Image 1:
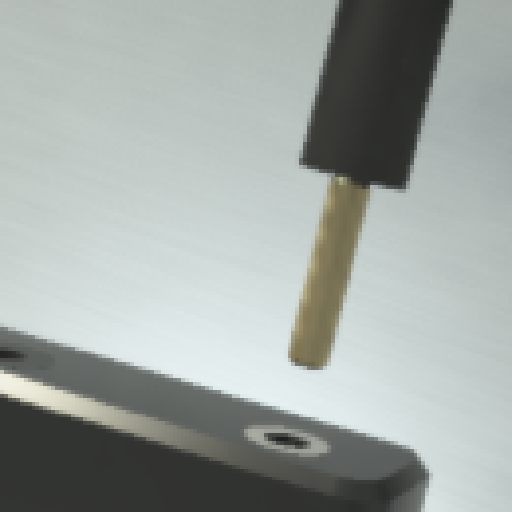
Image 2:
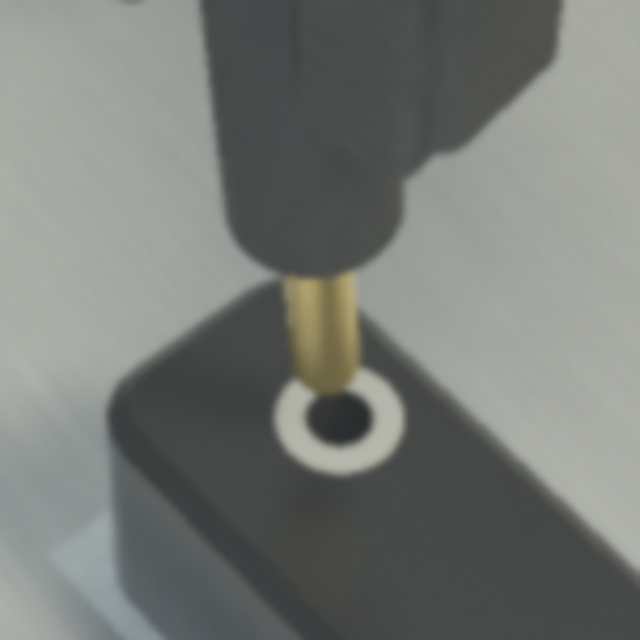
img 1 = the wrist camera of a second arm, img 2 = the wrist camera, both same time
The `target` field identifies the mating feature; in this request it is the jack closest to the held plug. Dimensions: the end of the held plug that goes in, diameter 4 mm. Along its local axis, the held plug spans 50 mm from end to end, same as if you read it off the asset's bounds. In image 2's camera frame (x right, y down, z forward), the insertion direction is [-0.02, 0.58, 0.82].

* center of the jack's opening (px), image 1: (286, 440)
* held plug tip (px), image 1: (306, 366)
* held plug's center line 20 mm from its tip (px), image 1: (357, 156)
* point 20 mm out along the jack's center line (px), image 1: (328, 232)
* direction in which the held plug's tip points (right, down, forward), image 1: [-0.23, 0.96, 0.15]
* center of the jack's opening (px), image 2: (339, 418)
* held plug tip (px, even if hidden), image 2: (326, 371)
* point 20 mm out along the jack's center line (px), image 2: (352, 229)
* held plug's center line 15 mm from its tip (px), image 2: (316, 233)
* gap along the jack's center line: 7 mm
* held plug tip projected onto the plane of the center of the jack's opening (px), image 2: (322, 433)
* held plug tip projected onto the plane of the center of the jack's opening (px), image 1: (291, 437)

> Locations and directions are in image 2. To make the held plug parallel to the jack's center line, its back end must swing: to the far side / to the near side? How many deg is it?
far side, 3°

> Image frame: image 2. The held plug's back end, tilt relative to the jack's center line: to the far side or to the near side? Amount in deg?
near side, 3°

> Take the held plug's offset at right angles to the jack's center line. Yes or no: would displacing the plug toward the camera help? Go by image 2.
No

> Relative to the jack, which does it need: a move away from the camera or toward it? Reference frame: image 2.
away

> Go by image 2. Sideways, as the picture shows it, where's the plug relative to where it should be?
Too far left

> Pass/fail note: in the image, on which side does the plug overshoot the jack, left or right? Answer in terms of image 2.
Left

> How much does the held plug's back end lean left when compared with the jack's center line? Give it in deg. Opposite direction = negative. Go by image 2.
+4

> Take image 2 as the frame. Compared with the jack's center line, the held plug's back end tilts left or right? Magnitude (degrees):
left, 4°

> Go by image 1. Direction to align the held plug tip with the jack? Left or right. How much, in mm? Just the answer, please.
0 mm
